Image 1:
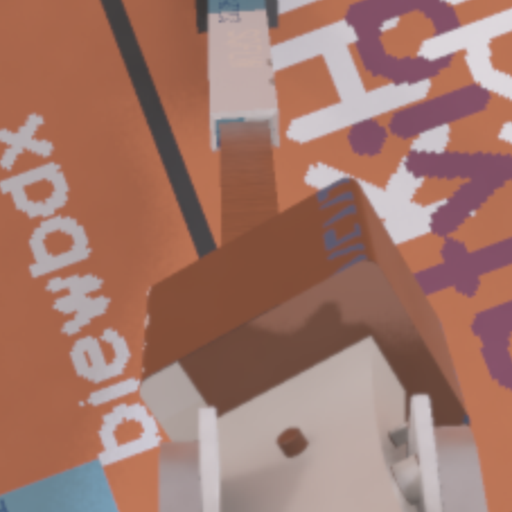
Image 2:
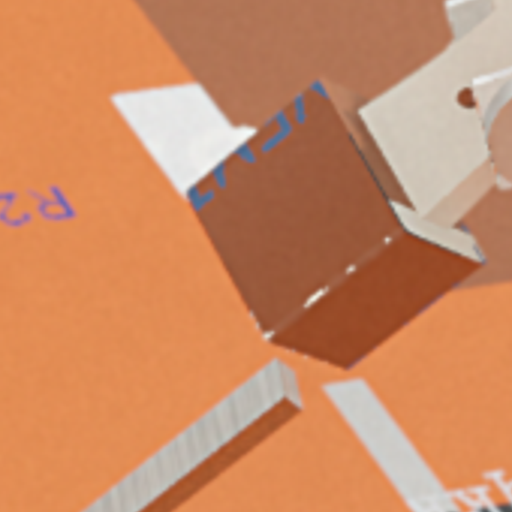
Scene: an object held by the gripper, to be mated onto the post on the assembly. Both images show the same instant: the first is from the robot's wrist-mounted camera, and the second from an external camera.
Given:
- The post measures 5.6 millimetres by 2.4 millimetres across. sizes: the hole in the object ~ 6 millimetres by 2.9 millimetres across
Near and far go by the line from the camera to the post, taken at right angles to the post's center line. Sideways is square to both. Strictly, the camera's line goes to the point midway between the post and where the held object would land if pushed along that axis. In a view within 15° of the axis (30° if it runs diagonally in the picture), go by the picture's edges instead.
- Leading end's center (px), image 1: (294, 309)
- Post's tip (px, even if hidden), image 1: (260, 382)
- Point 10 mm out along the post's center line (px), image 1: (264, 444)
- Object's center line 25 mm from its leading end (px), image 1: (314, 480)
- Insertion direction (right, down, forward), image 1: [0.01, -0.49, 0.87]
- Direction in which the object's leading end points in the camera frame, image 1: [0.01, -0.49, 0.87]
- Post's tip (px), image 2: (289, 383)
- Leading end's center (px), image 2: (265, 282)
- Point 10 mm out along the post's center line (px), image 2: (376, 315)
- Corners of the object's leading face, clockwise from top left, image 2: (179, 188), (266, 223), (350, 374), (264, 344)
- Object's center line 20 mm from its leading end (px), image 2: (443, 137)
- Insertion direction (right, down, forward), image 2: [-0.66, 0.54, 0.53]
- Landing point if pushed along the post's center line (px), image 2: (223, 316)
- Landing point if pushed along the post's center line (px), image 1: (291, 283)
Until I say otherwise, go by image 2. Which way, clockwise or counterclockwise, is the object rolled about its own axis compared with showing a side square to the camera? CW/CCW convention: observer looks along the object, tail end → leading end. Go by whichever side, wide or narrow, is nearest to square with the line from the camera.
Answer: Clockwise
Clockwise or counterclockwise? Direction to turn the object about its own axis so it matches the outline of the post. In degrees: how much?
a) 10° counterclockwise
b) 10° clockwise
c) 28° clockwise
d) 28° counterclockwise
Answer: c
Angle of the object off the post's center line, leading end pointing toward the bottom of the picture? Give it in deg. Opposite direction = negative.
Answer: 0
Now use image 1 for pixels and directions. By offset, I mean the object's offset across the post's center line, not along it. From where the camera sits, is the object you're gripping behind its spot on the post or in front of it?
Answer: In front
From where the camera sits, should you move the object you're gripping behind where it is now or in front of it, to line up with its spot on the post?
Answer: Behind
